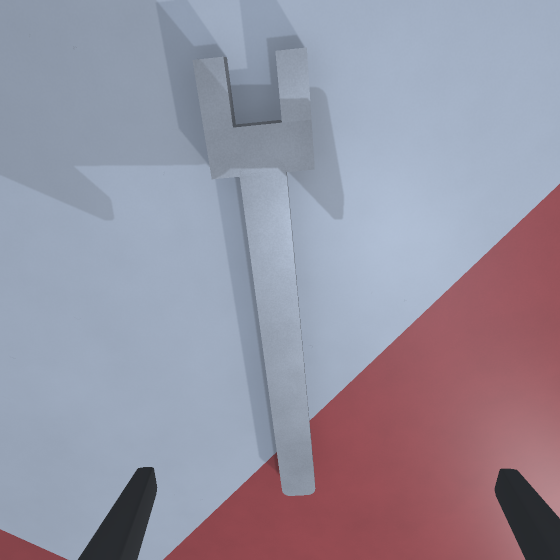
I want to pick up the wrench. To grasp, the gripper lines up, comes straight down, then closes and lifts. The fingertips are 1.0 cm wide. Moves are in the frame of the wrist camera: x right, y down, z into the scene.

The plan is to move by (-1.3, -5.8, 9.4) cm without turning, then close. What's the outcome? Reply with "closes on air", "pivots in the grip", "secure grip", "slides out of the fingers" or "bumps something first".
secure grip

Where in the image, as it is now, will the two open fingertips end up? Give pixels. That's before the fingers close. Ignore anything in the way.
(182, 269) and (373, 269)

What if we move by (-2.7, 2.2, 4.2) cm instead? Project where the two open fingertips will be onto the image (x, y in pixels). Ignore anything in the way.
(113, 487) and (364, 488)
